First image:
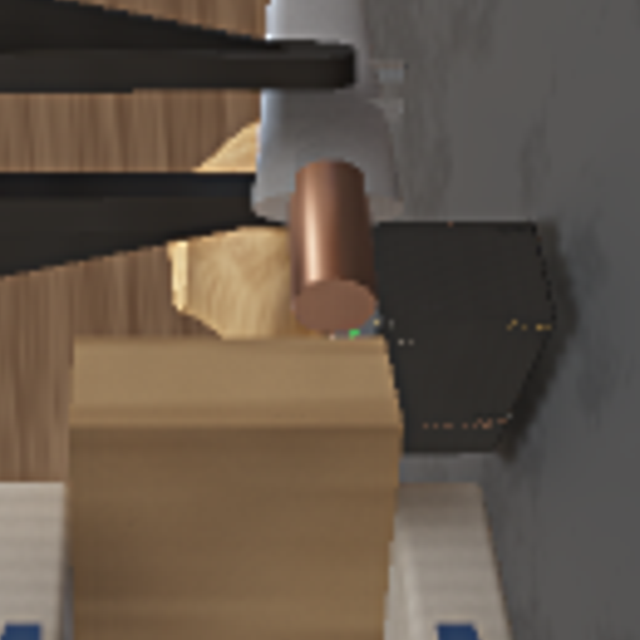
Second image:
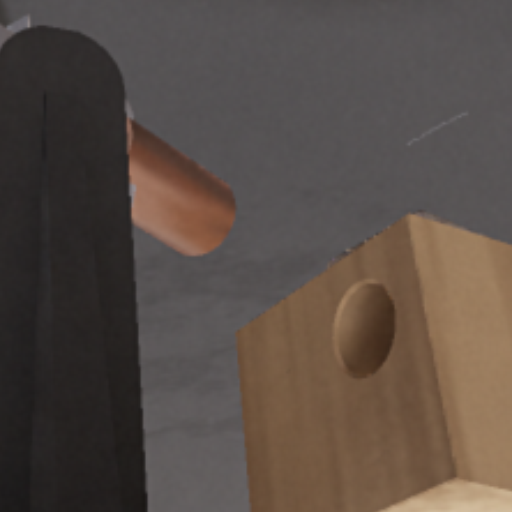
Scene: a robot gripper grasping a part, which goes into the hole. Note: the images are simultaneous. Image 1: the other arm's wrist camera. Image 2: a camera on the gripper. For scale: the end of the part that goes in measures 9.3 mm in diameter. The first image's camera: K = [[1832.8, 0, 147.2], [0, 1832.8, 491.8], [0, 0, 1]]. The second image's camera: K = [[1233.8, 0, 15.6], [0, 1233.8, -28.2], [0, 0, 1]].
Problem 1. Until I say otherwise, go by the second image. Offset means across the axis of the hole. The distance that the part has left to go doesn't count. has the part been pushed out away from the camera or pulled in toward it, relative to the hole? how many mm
pushed out away from the camera, 3 mm
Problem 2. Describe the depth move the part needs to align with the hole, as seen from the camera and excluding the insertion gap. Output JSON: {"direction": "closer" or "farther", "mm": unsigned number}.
{"direction": "closer", "mm": 3}
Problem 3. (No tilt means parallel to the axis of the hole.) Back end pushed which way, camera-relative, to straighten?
Away from the camera.
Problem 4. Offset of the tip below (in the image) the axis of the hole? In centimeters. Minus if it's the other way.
-0.7
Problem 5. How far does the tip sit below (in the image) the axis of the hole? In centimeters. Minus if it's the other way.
-0.7
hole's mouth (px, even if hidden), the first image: (277, 426)
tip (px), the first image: (334, 306)
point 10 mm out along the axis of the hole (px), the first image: (271, 374)
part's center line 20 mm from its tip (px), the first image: (326, 174)
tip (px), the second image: (203, 217)
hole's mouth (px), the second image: (363, 328)
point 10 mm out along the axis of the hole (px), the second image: (289, 308)
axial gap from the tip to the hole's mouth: 2.2 cm
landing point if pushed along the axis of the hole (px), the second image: (362, 263)
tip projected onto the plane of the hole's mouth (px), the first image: (353, 413)
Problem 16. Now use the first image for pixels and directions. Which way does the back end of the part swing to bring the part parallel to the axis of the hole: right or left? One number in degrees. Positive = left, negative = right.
+4
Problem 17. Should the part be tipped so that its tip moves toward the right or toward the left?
Its tip should move toward the right.
